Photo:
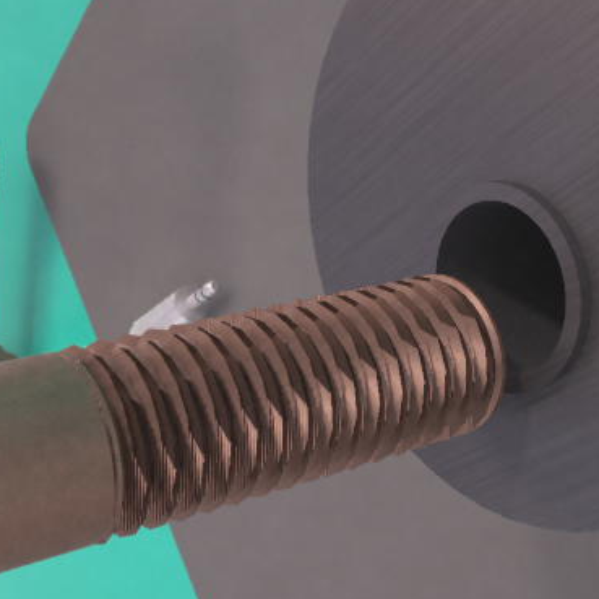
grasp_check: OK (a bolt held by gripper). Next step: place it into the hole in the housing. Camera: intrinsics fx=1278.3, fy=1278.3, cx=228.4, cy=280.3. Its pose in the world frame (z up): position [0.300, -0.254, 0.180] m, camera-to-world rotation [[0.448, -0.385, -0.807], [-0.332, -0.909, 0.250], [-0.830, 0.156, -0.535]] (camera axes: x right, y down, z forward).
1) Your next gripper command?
Move the bolt 6.0 mm toward the top of the picture and 6.6 mm nearer to the camera. Then push it straight in.
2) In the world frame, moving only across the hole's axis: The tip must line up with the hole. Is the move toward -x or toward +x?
+x
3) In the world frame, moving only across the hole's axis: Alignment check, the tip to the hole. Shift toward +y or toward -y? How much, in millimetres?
4.5 mm +y
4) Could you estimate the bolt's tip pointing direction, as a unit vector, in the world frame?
[0.00, 0.00, -1.00]
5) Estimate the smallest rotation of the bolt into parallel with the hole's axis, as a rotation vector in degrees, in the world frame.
[0, 0, 0]
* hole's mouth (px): [497, 288]
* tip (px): [450, 352]
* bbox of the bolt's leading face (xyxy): [400, 277, 505, 426]
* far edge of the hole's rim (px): [439, 303]
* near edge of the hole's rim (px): [561, 271]
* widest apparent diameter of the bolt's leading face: 152 px
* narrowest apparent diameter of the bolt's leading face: 100 px
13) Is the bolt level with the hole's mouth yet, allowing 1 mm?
no
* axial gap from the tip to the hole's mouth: 3.6 mm
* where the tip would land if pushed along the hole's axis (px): [472, 346]
